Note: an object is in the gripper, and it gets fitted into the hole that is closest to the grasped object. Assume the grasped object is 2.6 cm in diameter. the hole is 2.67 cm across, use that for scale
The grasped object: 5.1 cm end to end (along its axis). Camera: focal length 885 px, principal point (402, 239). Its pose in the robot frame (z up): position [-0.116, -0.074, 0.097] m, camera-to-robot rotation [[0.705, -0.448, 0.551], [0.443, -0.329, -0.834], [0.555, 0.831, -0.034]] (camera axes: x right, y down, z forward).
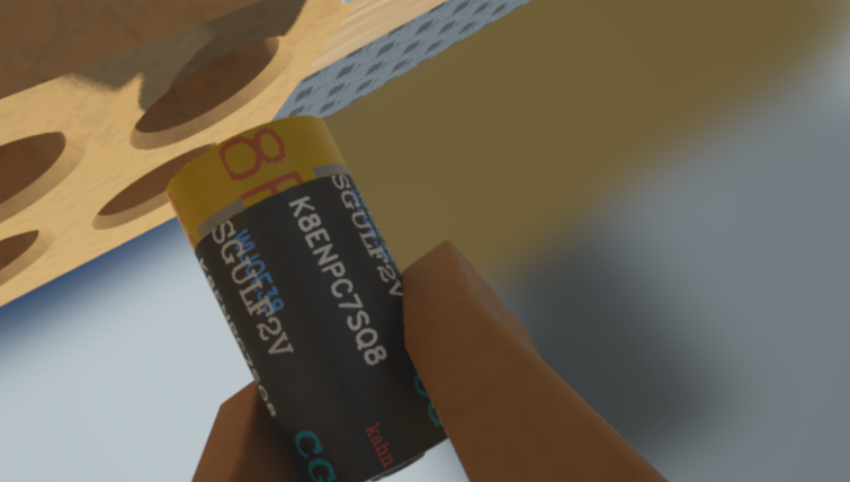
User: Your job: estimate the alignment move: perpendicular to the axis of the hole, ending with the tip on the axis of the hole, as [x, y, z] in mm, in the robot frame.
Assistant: [4.3, -5.1, 0.0]

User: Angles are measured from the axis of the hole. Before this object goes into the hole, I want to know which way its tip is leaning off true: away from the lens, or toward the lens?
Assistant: Away from the lens

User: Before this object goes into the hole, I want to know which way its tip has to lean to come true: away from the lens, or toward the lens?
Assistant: Toward the lens

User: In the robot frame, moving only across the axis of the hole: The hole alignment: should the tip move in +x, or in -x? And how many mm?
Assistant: 4.3 mm +x

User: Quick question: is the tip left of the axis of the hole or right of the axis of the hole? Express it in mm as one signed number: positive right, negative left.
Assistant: -1.4

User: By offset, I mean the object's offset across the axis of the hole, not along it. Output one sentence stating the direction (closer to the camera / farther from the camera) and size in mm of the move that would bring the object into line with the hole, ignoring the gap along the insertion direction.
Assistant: Move it 6.5 mm farther from the camera.

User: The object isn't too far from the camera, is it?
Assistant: No, it isn't.

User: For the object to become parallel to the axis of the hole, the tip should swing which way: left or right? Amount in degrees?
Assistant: 7.1° left

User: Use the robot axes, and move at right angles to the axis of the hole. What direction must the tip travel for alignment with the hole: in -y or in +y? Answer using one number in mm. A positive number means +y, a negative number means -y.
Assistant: -5.1

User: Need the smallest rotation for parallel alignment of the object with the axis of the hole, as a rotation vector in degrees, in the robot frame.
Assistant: [1, 8, 0]

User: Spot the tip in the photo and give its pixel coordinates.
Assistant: (246, 157)

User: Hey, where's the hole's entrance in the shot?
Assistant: (215, 95)

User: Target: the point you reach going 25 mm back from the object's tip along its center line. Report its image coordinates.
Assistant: (318, 305)

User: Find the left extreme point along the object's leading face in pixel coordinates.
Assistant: (167, 195)

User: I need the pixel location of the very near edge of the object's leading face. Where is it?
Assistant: (231, 134)

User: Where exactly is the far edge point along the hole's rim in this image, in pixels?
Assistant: (227, 113)

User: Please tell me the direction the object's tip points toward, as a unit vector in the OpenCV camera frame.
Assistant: [-0.45, -0.88, 0.13]

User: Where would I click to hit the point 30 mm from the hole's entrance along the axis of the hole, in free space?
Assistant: (319, 251)

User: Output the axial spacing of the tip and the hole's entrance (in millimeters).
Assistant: 12.4

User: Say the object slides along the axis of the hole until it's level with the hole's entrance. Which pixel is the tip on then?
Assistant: (201, 89)

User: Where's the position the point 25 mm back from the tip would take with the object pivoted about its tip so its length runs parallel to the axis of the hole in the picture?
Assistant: (337, 295)
